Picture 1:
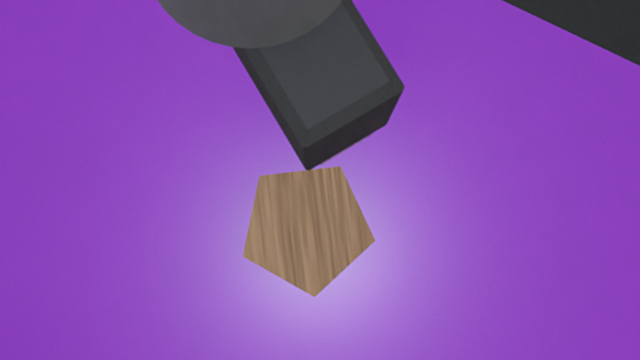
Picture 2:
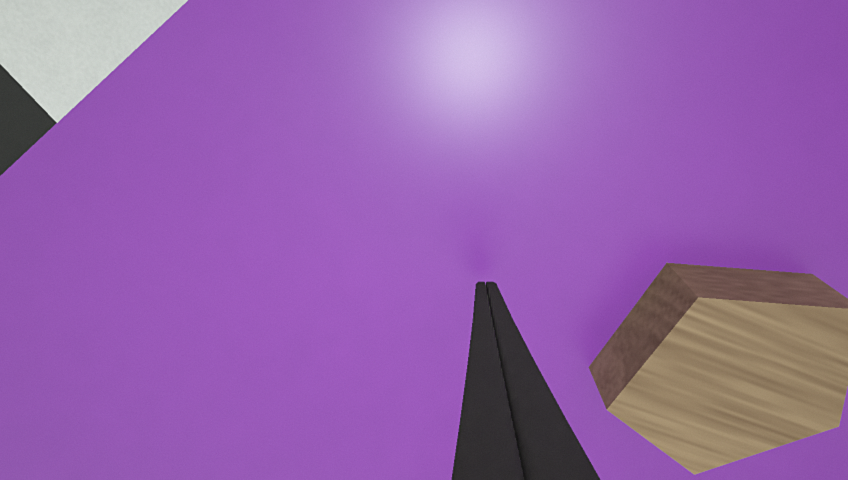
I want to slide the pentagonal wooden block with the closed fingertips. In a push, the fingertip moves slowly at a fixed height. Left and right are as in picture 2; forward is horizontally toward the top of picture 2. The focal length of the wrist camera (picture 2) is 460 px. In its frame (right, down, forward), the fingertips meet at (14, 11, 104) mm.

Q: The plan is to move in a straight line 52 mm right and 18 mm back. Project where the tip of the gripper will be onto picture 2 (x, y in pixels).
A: (698, 356)

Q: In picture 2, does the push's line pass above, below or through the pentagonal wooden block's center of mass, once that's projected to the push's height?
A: Through it

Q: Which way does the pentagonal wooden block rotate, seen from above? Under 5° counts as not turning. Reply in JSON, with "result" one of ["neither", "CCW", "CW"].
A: {"result": "neither"}

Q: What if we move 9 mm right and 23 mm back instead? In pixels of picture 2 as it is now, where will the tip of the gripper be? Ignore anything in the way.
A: (516, 368)
